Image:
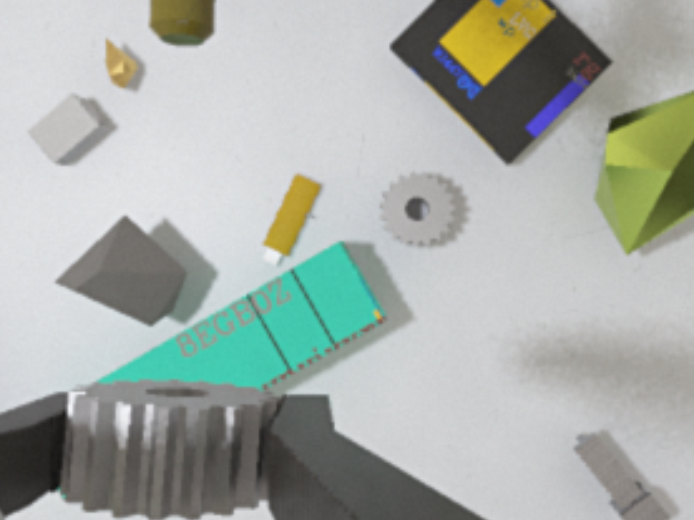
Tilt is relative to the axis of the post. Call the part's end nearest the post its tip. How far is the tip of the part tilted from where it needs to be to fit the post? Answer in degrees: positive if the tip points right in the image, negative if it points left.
+4°
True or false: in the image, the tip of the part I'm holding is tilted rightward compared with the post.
True
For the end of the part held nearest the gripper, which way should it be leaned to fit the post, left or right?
right
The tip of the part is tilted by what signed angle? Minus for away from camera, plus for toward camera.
-2°
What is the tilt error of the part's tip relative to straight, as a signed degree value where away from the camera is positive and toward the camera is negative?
+2°
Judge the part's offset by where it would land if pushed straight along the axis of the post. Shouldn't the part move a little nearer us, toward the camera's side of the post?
Yes
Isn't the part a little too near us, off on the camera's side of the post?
No
